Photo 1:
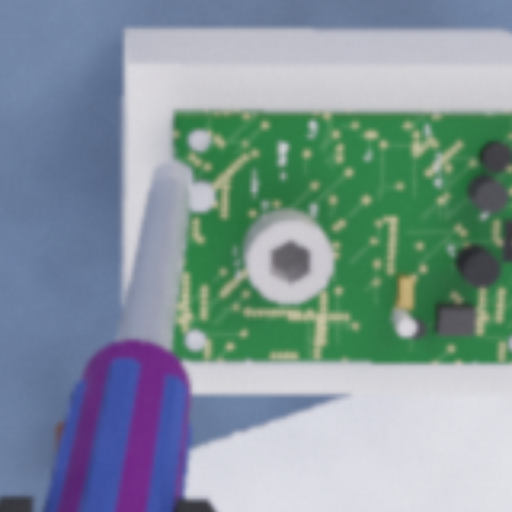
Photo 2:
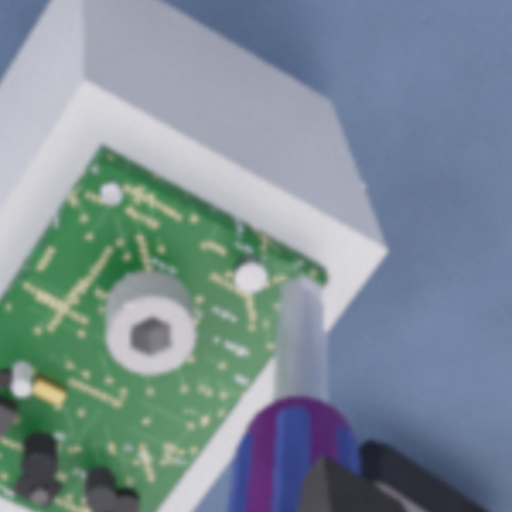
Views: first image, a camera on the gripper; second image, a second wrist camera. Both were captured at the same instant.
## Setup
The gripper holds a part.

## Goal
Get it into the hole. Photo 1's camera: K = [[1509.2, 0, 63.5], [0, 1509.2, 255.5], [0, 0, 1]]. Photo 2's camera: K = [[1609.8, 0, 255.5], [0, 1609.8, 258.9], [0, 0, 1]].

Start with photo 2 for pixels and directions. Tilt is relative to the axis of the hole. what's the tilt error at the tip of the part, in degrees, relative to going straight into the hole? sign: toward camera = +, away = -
-14°

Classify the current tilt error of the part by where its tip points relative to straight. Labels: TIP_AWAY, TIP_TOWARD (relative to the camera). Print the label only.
TIP_AWAY

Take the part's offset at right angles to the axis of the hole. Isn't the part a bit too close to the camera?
Yes

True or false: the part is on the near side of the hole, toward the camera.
True

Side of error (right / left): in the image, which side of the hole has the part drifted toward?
Right

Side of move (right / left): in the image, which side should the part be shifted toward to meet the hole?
Left

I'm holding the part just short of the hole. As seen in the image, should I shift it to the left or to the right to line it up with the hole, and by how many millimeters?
To the left, 30.4 mm

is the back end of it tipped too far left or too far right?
left
